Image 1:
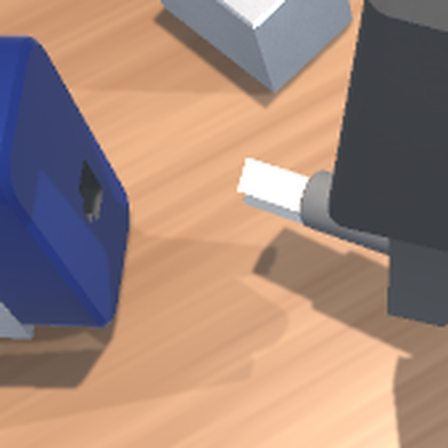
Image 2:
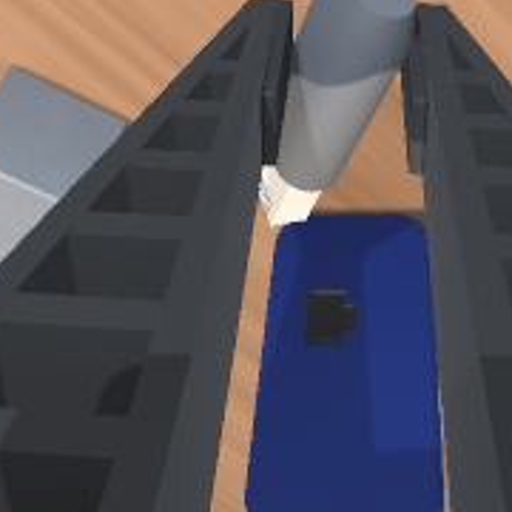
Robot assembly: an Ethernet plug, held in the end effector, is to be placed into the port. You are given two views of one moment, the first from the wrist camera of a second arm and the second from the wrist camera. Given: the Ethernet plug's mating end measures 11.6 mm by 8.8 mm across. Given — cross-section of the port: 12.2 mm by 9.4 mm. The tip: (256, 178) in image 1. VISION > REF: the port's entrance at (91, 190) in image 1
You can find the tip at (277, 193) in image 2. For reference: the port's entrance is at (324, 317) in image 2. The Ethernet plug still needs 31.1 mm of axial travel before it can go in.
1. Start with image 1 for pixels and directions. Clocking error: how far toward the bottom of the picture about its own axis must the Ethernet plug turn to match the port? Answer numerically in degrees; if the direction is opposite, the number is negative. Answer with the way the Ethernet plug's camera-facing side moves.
-24
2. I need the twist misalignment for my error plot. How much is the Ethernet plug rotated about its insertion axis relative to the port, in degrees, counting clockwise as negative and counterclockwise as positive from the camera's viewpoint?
24°
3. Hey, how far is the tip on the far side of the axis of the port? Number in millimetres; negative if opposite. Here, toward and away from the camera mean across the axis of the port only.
5
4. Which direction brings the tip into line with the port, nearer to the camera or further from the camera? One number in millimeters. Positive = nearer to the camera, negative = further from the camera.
5
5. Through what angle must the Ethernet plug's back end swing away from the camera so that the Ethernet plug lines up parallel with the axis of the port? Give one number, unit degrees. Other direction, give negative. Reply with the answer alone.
20
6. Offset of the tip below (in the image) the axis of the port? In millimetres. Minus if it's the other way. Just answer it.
-3
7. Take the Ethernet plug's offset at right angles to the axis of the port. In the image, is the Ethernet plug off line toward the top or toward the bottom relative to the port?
Toward the top
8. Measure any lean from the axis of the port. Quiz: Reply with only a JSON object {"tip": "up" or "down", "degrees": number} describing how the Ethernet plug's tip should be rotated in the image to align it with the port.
{"tip": "down", "degrees": 15}
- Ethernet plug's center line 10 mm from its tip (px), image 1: (299, 192)
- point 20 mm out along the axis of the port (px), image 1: (194, 193)
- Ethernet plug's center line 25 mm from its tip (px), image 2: (317, 111)
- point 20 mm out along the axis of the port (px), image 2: (313, 247)
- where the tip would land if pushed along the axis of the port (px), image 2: (297, 305)
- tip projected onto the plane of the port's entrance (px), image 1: (98, 172)
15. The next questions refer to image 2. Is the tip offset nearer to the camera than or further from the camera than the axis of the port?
further
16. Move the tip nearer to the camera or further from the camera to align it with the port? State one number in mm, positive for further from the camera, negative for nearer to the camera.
-4
